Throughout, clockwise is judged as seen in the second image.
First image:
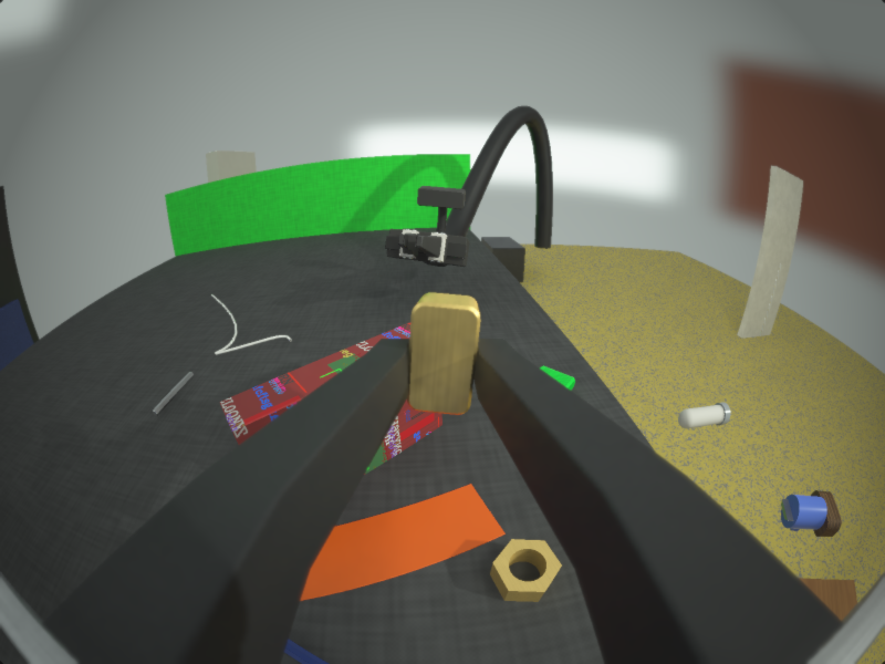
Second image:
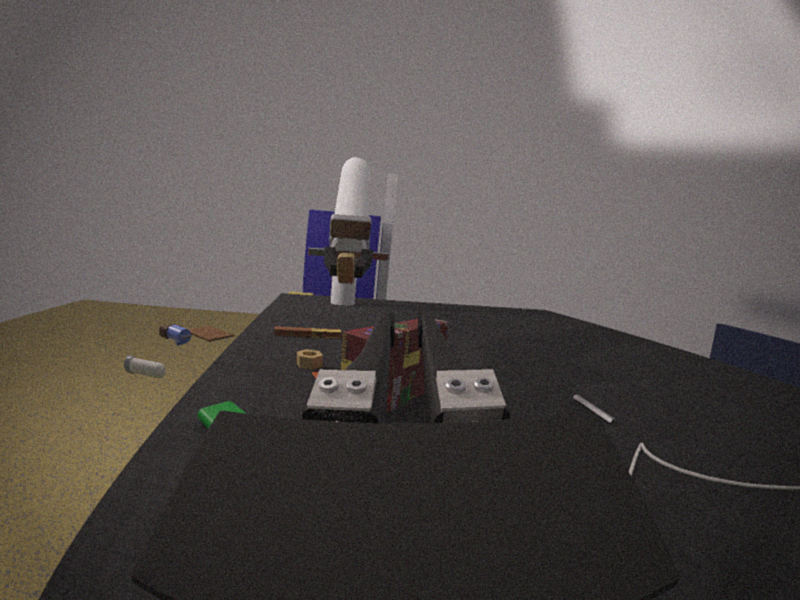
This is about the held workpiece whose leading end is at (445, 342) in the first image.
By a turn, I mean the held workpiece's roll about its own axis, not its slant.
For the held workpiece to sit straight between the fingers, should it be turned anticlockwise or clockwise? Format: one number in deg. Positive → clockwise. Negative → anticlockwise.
5
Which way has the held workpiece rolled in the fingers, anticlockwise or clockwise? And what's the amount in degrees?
anticlockwise, 5°
